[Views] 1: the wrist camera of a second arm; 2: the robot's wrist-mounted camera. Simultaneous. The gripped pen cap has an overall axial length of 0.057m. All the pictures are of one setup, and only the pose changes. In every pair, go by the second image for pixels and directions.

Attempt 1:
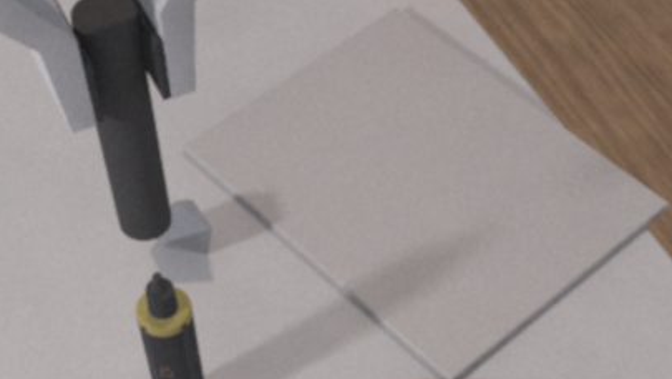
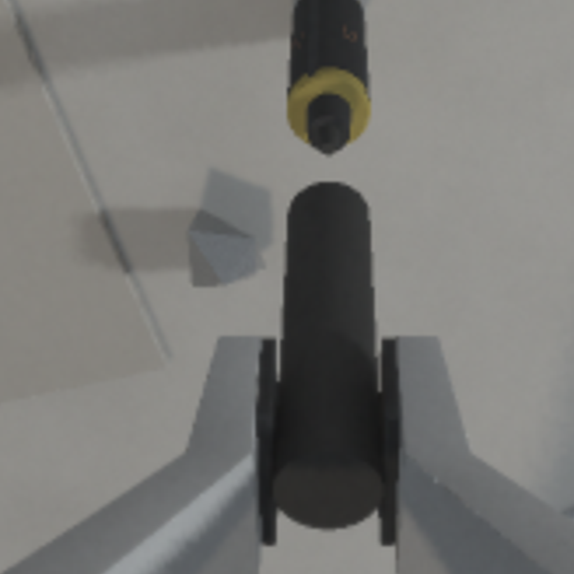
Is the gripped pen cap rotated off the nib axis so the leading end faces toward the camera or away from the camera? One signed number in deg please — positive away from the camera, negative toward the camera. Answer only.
0

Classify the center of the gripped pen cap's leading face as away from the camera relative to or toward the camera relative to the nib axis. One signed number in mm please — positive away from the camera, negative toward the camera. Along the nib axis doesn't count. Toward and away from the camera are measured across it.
0.0

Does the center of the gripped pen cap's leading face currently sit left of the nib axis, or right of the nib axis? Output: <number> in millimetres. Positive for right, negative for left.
0.0

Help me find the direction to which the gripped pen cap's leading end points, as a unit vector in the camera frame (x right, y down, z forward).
[0.02, -0.48, 0.88]

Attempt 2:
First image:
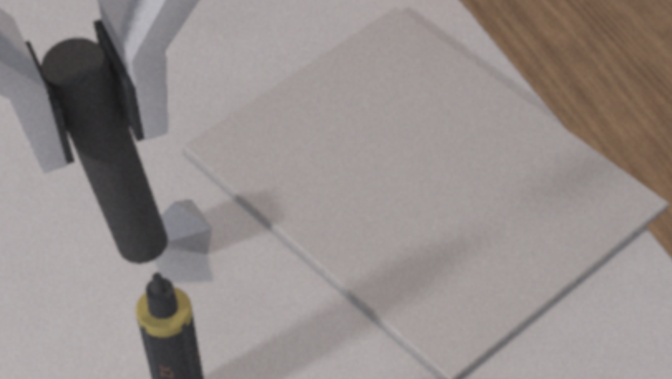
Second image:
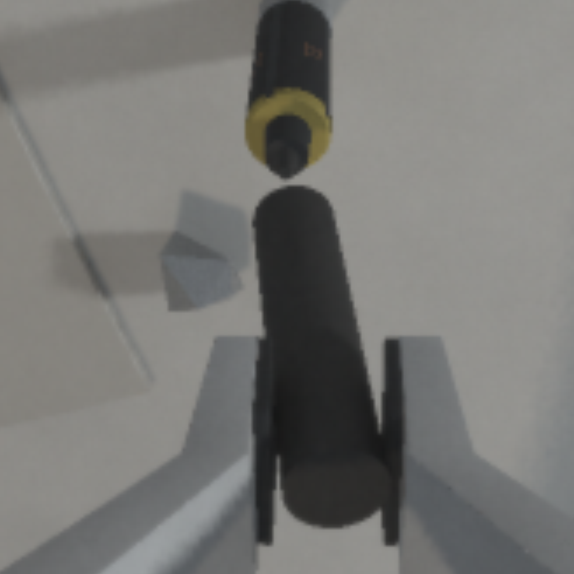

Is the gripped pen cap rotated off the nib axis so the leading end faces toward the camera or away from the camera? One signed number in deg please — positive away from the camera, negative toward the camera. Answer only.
1

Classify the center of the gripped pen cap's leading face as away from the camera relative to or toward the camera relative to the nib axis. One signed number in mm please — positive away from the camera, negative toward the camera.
0.7

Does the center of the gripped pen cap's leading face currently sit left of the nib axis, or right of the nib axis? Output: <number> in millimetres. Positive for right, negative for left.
1.5

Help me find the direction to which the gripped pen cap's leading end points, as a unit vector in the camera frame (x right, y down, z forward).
[-0.08, -0.46, 0.88]

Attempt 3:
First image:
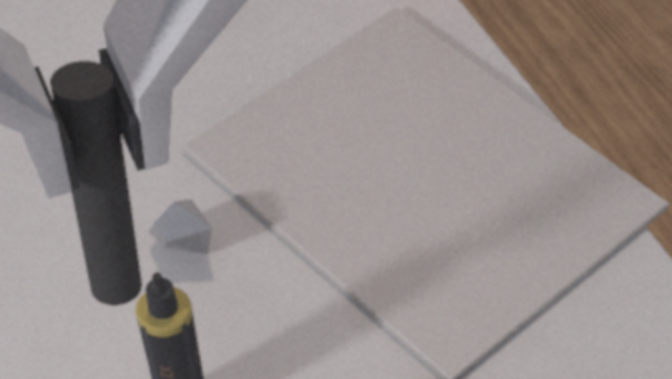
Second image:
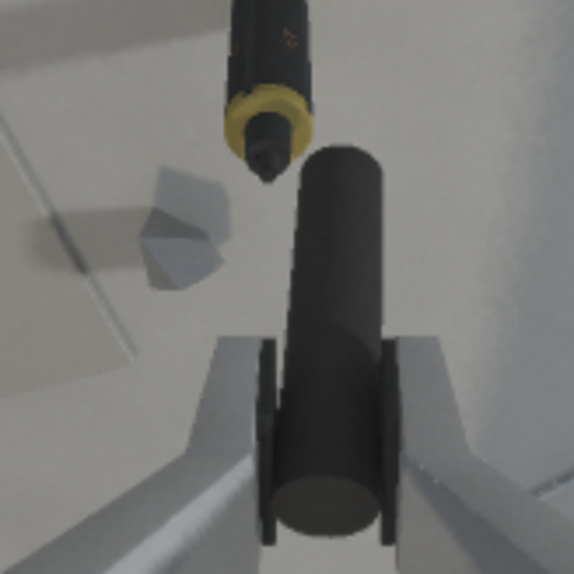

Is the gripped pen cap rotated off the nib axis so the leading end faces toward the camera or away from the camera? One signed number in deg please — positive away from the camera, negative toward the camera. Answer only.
-5

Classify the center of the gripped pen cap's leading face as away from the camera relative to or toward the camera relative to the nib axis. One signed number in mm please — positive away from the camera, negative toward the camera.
-4.7

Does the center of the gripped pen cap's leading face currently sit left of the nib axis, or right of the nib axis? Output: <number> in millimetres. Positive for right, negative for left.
10.7

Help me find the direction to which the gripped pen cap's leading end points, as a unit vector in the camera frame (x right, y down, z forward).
[0.06, -0.62, 0.78]

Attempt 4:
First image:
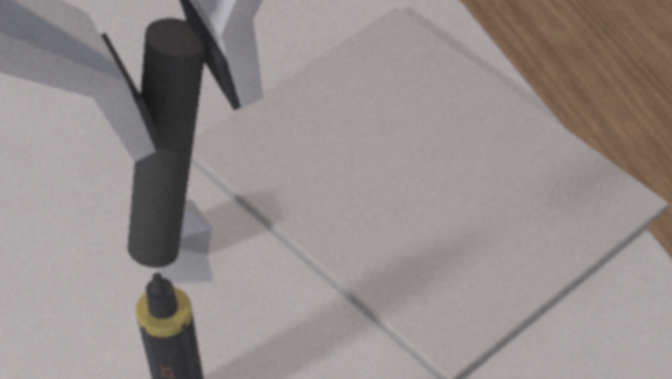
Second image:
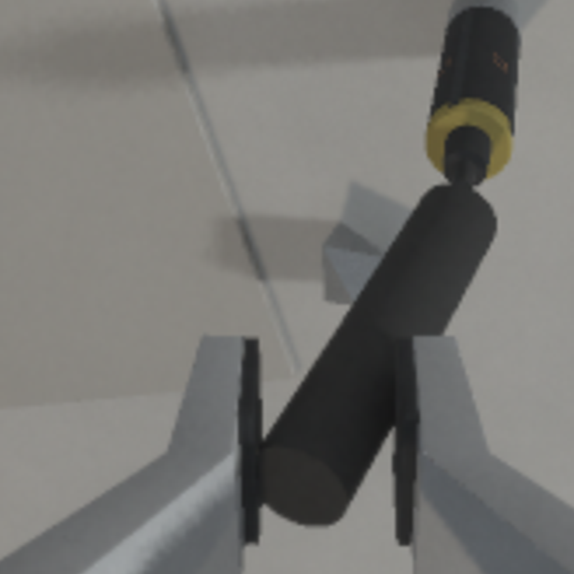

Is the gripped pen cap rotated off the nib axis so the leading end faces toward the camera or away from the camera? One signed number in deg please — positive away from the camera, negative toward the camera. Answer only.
-2

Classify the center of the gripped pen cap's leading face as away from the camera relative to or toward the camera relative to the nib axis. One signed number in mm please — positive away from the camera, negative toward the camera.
-1.6

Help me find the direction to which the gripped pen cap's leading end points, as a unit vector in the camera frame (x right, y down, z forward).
[0.40, -0.47, 0.78]

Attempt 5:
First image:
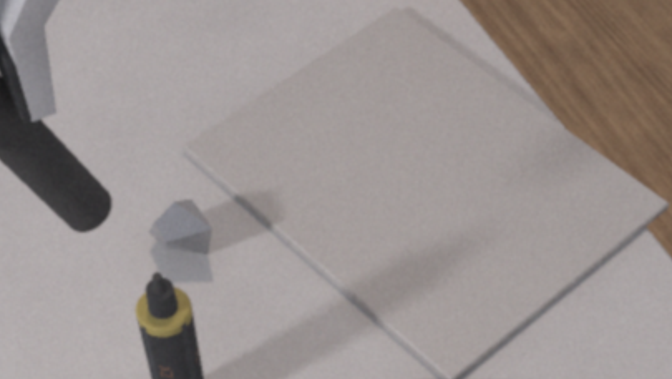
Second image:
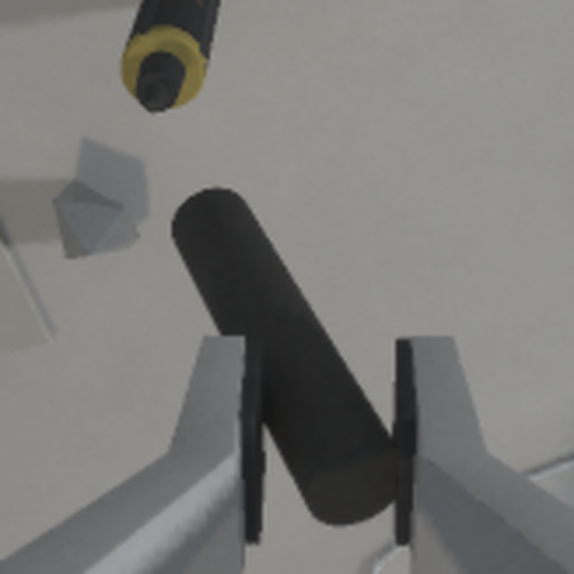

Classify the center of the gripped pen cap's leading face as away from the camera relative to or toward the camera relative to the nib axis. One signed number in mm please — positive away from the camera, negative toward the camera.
5.8

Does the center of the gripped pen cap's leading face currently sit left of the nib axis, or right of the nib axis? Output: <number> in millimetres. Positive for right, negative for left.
11.9

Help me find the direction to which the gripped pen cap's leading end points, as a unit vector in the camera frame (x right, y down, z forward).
[-0.33, -0.46, 0.82]
